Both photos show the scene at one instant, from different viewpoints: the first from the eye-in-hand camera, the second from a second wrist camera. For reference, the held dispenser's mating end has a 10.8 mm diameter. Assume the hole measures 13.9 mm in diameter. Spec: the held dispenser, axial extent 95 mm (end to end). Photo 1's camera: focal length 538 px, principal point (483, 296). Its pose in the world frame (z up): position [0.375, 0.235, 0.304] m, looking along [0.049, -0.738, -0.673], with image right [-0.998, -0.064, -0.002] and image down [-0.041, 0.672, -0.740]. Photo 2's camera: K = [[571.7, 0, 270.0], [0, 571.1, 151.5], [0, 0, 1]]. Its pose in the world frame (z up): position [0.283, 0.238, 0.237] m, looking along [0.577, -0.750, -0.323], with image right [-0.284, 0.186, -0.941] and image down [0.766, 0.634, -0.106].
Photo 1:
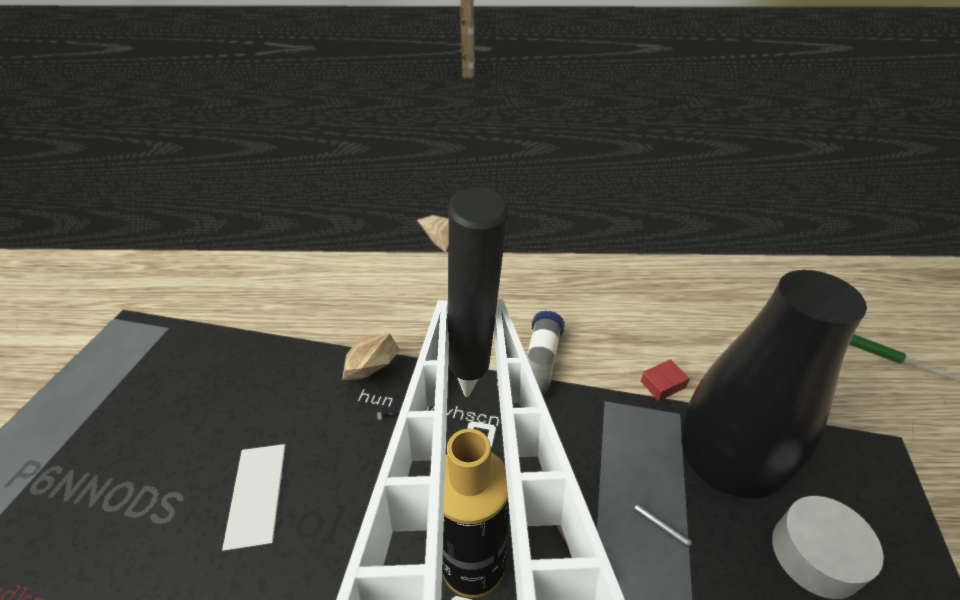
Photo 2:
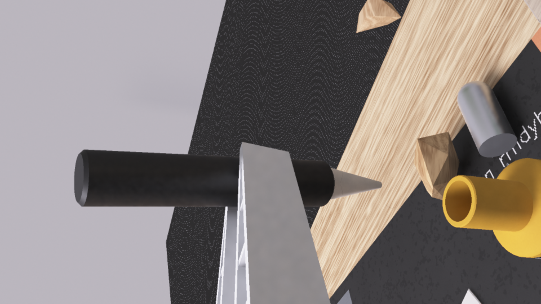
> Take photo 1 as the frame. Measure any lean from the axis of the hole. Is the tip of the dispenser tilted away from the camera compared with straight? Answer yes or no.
yes
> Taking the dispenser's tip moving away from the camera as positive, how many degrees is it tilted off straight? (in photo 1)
10.3°
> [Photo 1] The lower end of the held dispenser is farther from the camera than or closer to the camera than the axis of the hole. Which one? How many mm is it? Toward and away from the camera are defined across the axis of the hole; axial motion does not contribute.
farther, 5 mm
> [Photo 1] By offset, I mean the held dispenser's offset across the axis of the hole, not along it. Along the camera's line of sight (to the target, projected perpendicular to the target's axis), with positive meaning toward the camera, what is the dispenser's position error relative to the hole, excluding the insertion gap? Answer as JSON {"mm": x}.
{"mm": -5}
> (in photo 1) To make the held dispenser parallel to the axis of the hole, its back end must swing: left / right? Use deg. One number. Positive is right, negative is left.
-2.7
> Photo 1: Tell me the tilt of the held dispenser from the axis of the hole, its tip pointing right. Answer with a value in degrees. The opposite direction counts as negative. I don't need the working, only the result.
-2.7
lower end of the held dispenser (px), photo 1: (466, 394)
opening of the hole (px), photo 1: (468, 446)
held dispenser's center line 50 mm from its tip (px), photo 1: (471, 316)
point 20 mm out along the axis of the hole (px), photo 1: (467, 417)
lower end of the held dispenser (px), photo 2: (379, 185)
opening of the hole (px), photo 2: (458, 201)
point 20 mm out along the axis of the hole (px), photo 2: (406, 196)
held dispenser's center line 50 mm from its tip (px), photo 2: (242, 181)
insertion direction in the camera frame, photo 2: [0.94, 0.11, 0.32]
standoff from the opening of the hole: 28 mm
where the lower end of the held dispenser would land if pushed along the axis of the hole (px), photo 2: (450, 192)
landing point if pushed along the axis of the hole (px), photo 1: (468, 436)
